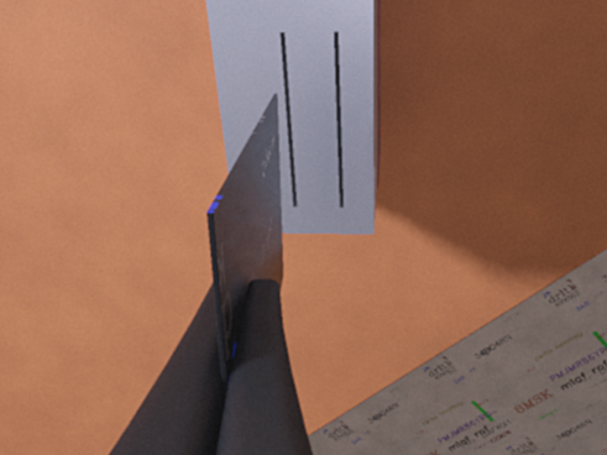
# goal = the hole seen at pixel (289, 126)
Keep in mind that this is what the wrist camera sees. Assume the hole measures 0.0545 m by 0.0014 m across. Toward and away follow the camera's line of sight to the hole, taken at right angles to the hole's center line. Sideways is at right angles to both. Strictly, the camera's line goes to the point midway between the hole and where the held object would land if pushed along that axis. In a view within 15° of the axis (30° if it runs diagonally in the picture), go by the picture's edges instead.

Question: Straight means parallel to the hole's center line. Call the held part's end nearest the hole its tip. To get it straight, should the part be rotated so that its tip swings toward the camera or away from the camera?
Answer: Toward the camera
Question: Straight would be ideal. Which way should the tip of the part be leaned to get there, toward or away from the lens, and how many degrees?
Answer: Toward the lens, 6°
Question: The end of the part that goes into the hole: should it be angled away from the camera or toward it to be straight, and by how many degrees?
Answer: Toward the camera, 6°
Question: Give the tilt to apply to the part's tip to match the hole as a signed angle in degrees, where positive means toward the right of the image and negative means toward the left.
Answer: +3°
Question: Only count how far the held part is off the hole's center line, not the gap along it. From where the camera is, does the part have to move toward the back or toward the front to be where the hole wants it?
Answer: front
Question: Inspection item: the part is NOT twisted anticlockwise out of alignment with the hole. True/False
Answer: True
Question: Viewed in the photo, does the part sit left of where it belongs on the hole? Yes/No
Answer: No
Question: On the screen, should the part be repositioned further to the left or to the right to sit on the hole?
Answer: It should be repositioned further to the left.
